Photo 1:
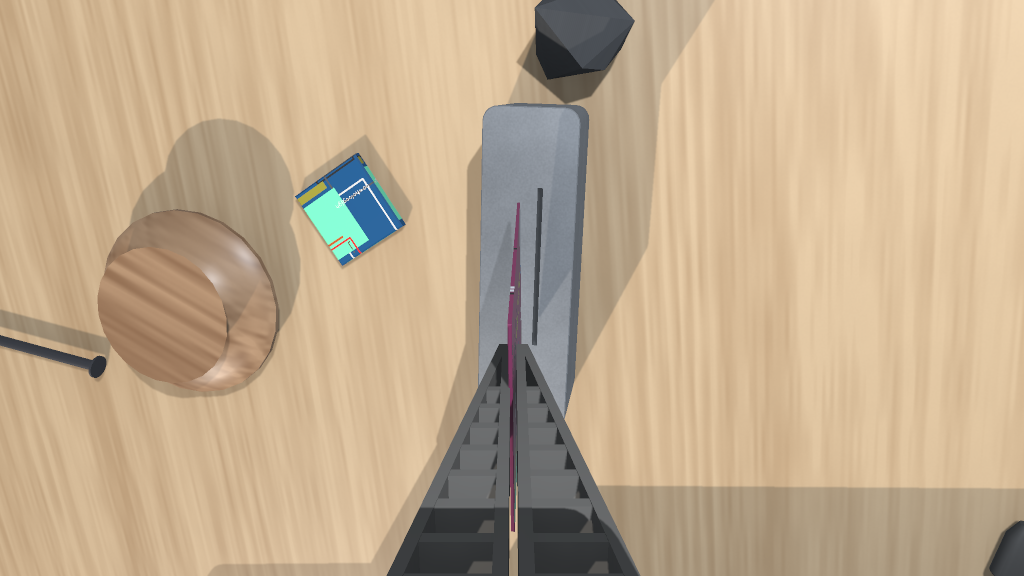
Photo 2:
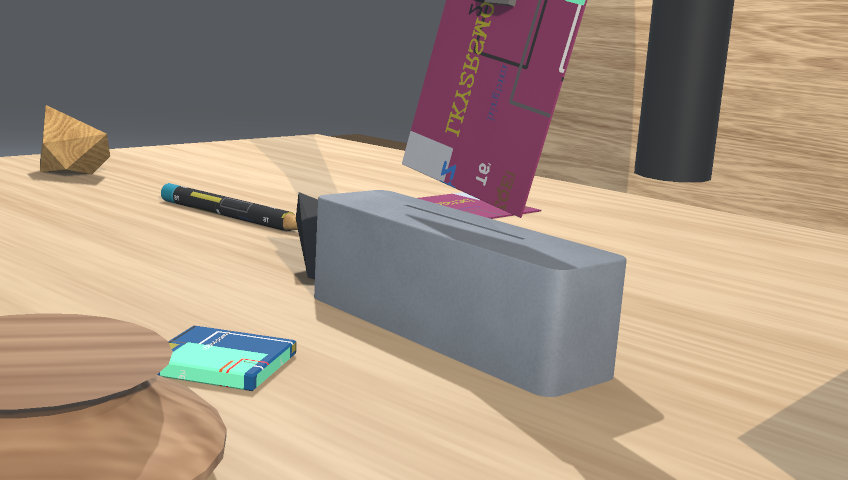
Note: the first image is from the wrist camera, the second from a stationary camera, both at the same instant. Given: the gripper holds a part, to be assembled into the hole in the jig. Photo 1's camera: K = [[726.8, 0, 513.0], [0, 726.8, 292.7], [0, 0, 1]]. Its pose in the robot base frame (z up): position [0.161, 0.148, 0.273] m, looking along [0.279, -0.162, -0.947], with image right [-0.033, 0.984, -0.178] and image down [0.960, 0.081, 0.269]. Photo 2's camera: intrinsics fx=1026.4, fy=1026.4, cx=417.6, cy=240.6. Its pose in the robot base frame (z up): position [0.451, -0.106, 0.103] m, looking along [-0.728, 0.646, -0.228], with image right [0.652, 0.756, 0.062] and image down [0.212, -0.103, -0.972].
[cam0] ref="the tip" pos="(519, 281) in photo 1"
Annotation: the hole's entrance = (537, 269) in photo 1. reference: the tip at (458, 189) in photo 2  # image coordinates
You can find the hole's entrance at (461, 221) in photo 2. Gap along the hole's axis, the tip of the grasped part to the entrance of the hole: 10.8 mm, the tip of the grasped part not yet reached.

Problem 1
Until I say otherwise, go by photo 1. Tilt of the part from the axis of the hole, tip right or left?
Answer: Left
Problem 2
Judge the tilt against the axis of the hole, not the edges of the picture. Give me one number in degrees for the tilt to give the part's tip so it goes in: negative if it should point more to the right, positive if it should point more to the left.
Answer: -9°
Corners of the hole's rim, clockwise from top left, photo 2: (404, 205), (408, 205), (524, 238), (520, 239)
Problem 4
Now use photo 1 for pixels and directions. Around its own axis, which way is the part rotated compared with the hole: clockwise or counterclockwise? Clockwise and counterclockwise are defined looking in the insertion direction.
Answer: Counterclockwise
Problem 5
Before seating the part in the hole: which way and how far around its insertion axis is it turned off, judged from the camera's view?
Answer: counterclockwise 2°
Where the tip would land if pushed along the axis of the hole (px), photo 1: (524, 273)
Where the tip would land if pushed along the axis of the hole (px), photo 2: (455, 223)
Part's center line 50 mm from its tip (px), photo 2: (503, 31)
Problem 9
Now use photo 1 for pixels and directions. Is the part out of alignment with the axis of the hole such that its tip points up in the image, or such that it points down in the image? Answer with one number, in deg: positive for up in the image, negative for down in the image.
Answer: 8
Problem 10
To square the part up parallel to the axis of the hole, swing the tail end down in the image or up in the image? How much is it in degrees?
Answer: Up, 8°
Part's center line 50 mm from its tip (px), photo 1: (515, 355)
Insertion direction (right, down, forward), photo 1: [0.18, -0.27, 0.95]
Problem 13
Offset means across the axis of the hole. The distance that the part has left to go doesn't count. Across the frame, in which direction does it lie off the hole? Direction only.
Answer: left
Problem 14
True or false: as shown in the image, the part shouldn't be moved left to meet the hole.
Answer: True
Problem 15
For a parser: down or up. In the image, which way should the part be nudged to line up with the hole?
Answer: up
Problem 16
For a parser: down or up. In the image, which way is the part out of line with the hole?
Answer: down
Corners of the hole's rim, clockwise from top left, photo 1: (537, 189), (543, 190), (536, 343), (531, 343)
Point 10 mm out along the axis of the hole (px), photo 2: (463, 190)
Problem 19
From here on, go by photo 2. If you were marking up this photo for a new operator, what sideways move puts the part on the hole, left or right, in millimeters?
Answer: Right, 1.6 mm
